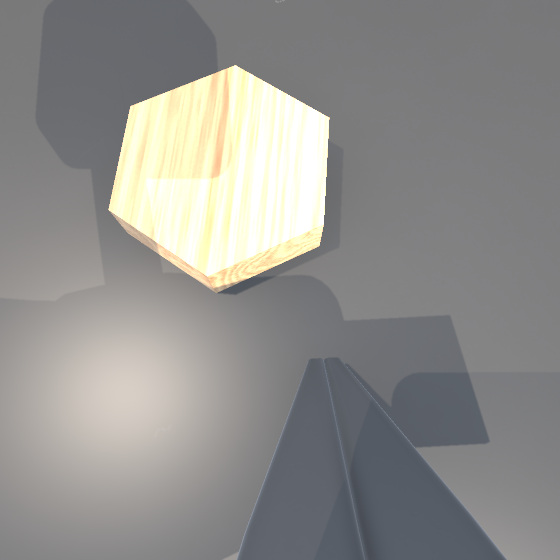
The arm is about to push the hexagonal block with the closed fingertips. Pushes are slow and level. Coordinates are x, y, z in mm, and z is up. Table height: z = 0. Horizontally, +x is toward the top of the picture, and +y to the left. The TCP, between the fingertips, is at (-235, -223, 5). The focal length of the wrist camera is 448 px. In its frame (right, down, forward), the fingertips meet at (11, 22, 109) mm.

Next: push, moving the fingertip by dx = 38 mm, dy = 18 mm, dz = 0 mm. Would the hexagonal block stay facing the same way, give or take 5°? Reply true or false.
true

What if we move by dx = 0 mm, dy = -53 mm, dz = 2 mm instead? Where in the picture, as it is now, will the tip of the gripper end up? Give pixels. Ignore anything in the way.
(549, 370)
